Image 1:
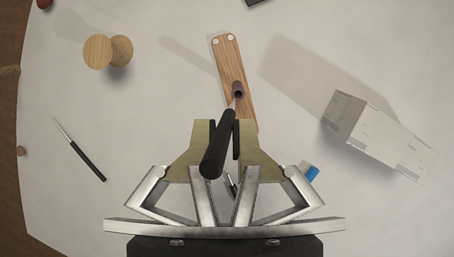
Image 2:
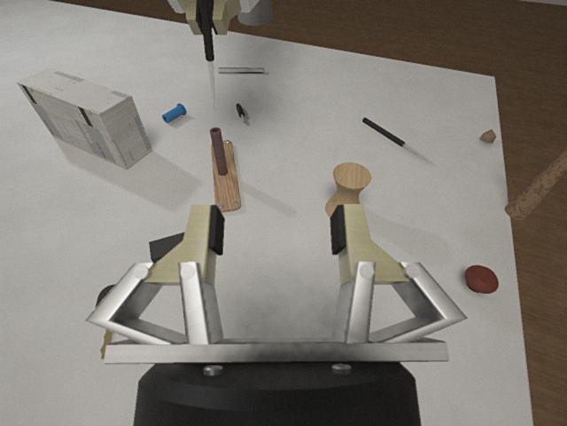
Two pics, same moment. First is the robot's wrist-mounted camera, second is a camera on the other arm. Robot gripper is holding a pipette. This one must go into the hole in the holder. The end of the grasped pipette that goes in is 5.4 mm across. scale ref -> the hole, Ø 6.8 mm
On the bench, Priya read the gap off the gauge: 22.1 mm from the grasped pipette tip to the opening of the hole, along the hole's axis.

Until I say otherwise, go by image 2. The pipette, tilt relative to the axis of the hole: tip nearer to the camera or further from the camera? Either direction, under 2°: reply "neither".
neither
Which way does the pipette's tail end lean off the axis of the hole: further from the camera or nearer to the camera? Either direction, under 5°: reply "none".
none
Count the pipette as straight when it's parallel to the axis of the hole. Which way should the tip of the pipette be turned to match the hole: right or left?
Right
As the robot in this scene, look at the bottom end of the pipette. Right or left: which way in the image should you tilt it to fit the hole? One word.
right
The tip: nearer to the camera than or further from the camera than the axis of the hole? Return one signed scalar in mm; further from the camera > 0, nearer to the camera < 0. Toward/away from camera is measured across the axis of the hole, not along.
-0.9
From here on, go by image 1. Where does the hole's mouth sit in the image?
(238, 94)
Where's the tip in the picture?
(234, 99)
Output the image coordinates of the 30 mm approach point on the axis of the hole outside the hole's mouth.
(239, 101)
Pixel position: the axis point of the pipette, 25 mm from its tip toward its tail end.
(232, 106)
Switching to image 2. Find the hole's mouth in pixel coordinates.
(215, 130)
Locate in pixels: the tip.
(214, 110)
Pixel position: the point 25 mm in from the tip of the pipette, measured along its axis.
(212, 84)
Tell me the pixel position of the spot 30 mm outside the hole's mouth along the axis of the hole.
(210, 102)
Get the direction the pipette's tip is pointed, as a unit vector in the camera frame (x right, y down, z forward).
[-0.08, 0.64, 0.76]
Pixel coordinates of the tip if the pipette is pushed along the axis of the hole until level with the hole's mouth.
(218, 130)
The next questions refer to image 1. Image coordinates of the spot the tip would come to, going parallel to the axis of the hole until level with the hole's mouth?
(234, 94)
